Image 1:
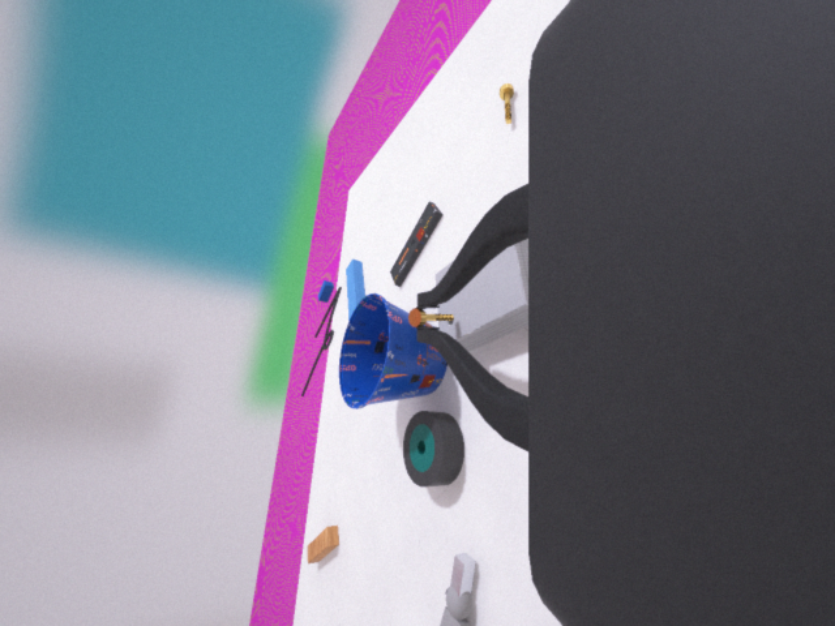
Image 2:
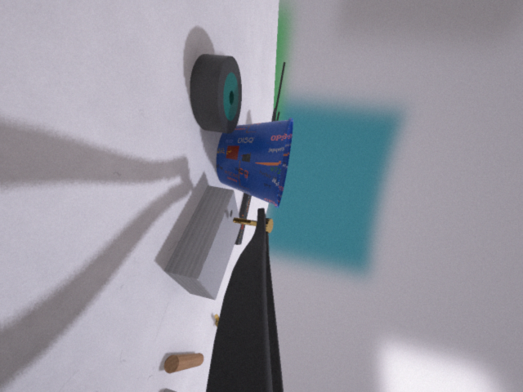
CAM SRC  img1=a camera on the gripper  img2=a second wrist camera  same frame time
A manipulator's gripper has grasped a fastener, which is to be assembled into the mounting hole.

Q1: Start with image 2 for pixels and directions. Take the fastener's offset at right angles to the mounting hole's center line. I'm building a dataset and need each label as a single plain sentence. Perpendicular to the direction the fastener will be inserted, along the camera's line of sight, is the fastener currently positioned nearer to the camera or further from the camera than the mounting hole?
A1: It is positioned nearer to the camera.
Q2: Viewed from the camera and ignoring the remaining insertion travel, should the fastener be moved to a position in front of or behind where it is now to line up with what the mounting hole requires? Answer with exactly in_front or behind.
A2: behind
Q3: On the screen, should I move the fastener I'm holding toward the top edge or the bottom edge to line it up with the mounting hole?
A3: top
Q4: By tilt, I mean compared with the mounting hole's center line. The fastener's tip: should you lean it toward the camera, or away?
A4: toward
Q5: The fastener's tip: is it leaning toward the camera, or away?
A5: away
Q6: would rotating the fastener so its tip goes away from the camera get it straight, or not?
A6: no
